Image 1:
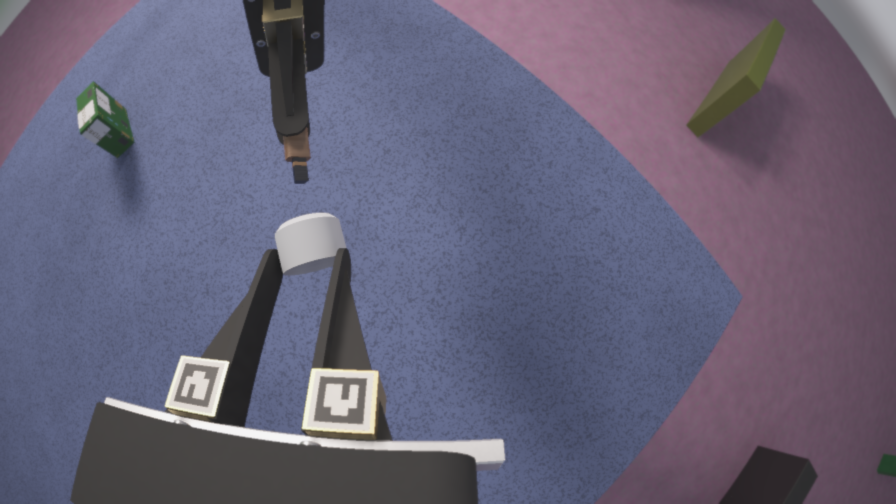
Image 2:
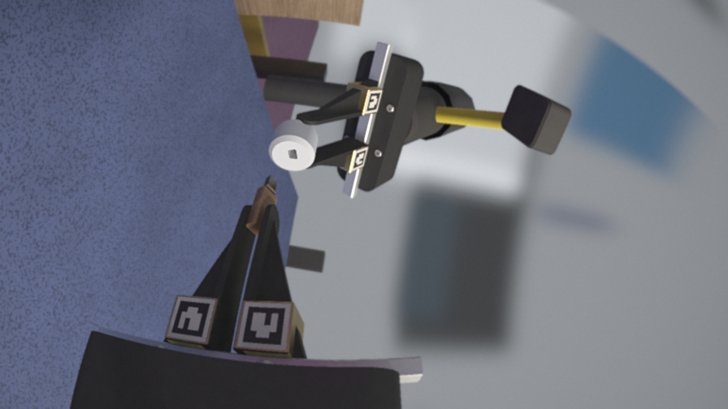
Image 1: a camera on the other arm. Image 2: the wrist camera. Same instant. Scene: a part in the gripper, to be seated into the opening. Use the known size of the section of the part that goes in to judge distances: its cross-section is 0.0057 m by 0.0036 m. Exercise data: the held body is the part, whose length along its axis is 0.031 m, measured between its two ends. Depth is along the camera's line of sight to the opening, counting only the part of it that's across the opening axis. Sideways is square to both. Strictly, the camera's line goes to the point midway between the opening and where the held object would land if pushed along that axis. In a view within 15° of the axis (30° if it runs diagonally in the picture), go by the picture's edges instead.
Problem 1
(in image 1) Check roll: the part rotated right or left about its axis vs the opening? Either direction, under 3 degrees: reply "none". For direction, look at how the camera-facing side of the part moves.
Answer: Right
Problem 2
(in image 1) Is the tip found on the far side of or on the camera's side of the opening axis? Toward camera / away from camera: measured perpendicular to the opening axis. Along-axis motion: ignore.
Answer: Far side
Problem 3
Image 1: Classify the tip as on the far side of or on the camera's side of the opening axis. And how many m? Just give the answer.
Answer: Far side, 0.0071 m
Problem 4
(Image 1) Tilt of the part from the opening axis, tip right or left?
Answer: Left
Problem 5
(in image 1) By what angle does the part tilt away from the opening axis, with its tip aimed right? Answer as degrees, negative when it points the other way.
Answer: -4
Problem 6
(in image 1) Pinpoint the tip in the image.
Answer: [301, 182]
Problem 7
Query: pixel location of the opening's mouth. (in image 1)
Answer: [309, 221]
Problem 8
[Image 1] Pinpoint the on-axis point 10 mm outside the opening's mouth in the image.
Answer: [303, 195]
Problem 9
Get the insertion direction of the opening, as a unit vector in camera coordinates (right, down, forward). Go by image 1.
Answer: [0.29, 0.95, -0.10]
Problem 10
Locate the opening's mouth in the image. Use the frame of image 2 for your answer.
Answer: [292, 154]
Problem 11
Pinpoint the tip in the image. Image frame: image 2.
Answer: [271, 179]
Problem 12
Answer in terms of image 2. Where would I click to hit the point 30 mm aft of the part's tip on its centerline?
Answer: [257, 229]
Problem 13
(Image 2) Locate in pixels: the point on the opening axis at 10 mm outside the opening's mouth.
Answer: [289, 167]
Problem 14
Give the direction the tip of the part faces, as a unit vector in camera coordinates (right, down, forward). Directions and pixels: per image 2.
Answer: [-0.01, -0.72, 0.70]
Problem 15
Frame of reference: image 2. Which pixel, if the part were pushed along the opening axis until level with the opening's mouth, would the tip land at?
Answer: [279, 154]
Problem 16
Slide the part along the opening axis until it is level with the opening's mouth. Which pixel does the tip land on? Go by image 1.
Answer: [310, 226]
